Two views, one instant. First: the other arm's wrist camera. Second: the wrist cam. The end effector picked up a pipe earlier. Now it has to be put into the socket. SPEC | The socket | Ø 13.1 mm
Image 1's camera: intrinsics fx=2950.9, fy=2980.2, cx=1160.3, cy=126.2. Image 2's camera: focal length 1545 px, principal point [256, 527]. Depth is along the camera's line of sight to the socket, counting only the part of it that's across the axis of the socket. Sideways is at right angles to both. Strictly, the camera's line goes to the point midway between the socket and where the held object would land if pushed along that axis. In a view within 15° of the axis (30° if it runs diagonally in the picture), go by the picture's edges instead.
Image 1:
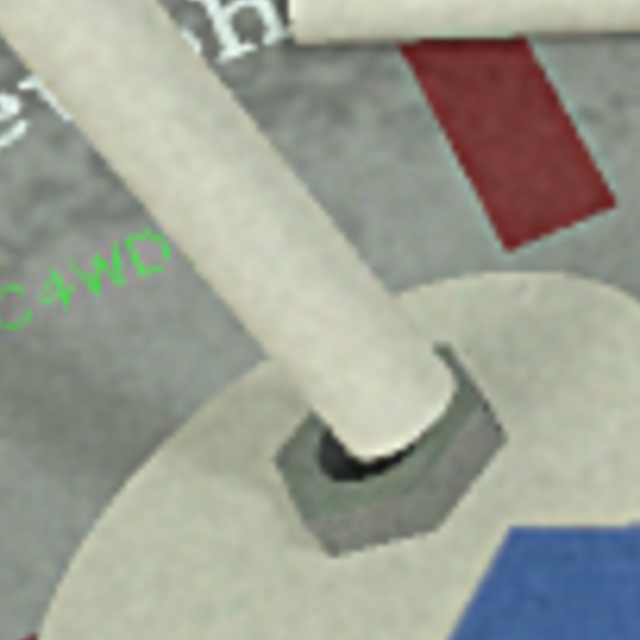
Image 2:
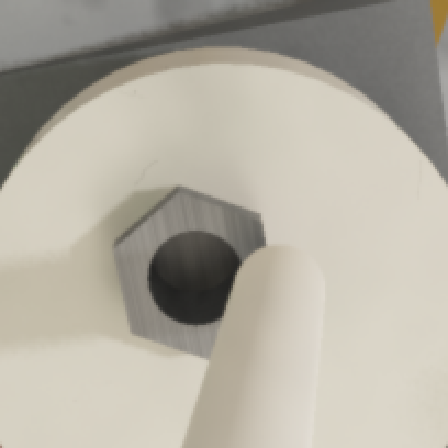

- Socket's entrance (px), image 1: [376, 431]
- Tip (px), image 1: [400, 410]
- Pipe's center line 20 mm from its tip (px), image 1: [280, 263]
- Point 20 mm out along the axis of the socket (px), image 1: [272, 295]
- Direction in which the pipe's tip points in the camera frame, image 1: [0.41, 0.73, 0.55]
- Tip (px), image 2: [279, 289]
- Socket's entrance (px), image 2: [195, 278]
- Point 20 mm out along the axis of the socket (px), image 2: [197, 316]
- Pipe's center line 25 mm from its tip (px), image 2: [269, 342]
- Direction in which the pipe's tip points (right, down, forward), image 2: [0.06, -0.38, 0.92]
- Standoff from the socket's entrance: 7.8 mm
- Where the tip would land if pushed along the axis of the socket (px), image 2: [276, 276]
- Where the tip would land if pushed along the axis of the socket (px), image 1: [439, 463]

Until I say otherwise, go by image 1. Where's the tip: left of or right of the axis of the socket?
Right

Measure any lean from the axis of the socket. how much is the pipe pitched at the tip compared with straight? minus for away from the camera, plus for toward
+6°

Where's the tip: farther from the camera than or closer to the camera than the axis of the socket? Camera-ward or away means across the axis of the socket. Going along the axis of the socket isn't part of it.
Closer

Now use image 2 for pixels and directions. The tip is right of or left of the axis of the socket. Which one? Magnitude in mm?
10.9 mm right
